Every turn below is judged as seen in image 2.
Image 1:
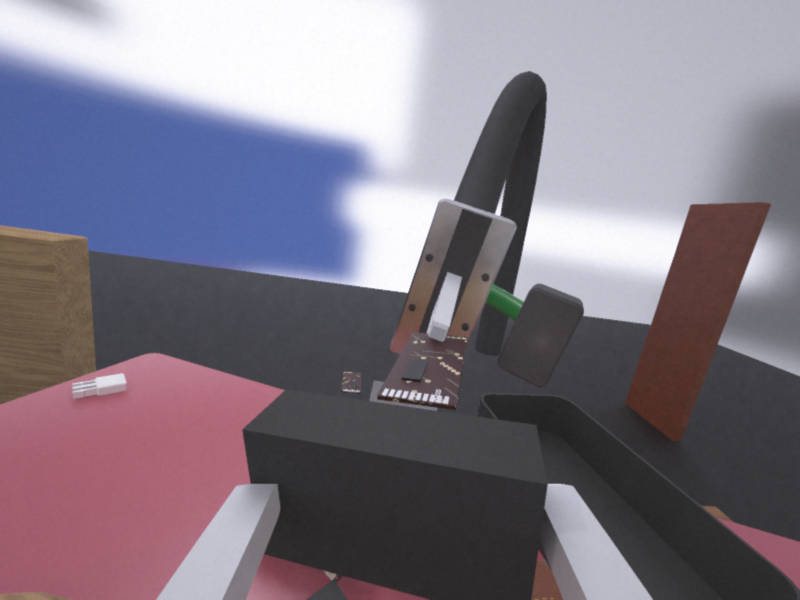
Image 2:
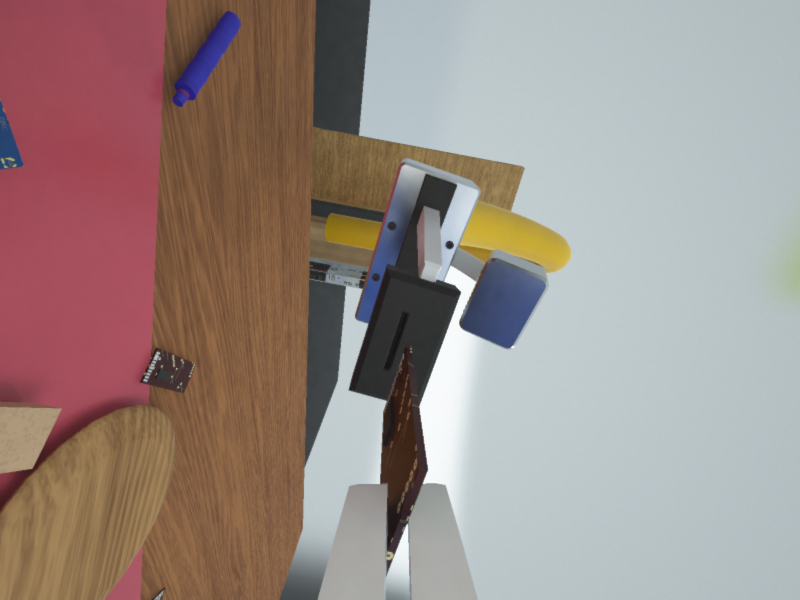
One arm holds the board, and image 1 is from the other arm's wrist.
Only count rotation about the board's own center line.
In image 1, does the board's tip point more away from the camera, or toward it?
Toward
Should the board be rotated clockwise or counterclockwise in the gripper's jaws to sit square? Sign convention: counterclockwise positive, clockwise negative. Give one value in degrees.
18
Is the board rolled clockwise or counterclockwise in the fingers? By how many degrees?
Clockwise, 18°
